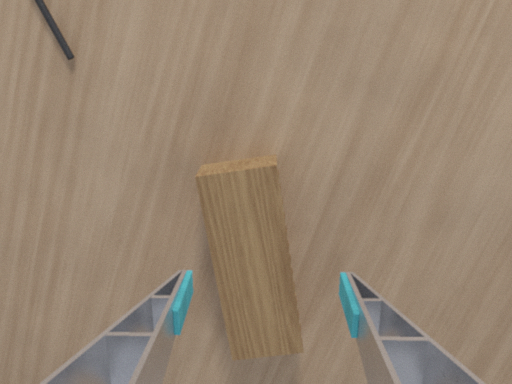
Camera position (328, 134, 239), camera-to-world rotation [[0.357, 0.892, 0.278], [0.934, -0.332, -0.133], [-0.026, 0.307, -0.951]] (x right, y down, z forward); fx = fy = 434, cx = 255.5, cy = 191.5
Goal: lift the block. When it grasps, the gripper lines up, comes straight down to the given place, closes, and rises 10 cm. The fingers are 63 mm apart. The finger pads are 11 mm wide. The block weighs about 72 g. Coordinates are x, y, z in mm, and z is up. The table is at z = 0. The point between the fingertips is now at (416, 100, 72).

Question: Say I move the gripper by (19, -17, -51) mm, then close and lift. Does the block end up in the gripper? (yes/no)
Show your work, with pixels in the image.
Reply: Open fingertips: (194, 273) and (306, 274)
Their height above the table: 21 mm
Way in: clear.
The fingers overlap it by 4 mm from their tips.
Width at the pads: 43 mm
Once gripped, the pads press on it about 10° from head-on.
Weight: about 72 g
Center of mass: (253, 260), 4 mm horizontally from the middle of where it's gripped
The pads can hold that.
Answer: yes

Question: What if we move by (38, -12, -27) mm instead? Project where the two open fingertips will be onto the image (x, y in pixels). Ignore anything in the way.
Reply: (210, 322) and (331, 324)

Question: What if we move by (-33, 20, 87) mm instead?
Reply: (151, 327) and (448, 331)

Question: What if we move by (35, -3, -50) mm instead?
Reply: (226, 289) and (338, 291)

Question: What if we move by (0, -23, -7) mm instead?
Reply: (149, 288) and (288, 290)
